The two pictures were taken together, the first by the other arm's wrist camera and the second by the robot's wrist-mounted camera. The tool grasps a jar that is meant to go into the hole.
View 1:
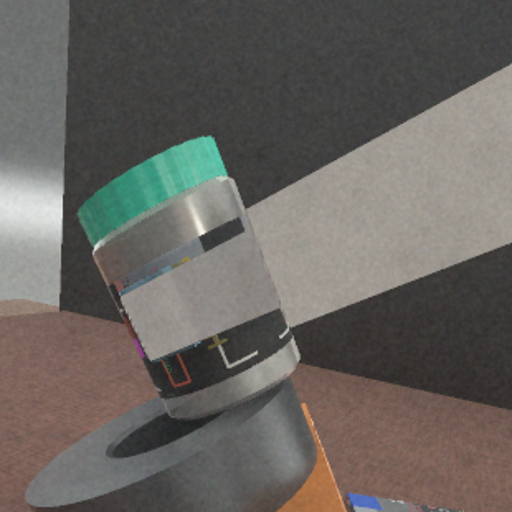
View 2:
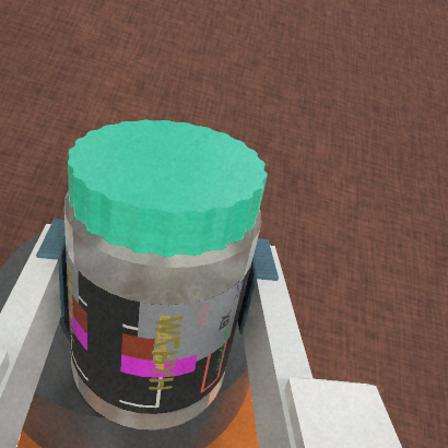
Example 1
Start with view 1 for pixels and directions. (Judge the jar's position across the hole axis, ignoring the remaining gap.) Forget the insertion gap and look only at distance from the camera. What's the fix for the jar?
Move it away from the camera.
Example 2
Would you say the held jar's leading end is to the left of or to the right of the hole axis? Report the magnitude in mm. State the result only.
27 mm right
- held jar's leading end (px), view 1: [233, 389]
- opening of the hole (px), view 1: [172, 420]
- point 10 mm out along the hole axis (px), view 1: [161, 398]
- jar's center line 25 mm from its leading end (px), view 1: [208, 329]
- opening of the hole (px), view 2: [133, 302]
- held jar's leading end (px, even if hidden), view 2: [148, 355]
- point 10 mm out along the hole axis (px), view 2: [134, 285]
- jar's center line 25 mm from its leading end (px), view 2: [153, 306]
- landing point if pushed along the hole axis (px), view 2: [148, 359]
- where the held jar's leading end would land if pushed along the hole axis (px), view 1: [235, 393]
